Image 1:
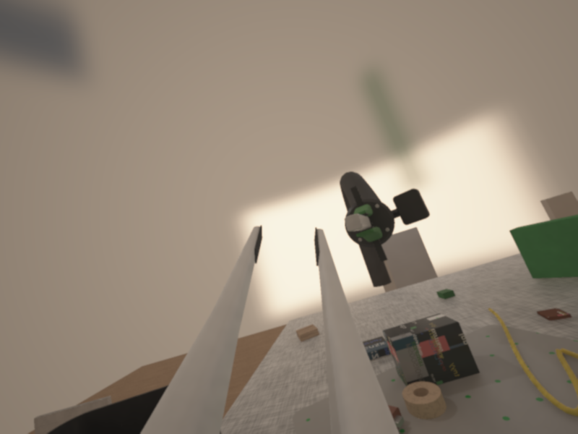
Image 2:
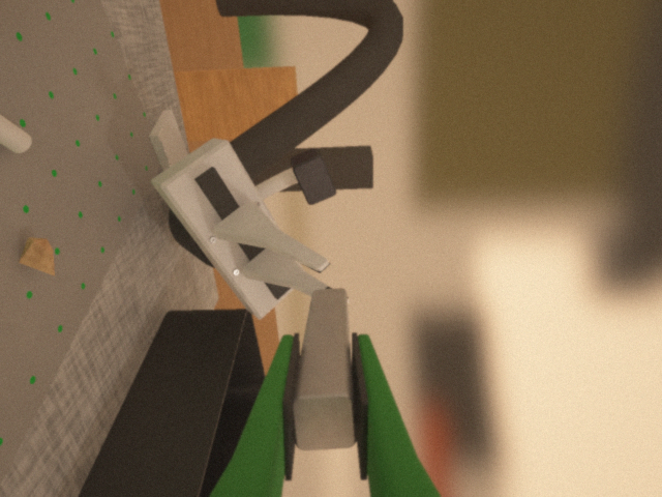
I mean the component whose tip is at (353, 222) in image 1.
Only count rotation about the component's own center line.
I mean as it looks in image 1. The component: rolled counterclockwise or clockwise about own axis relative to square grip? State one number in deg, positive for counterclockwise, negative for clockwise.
-4

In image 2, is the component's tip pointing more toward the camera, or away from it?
Away
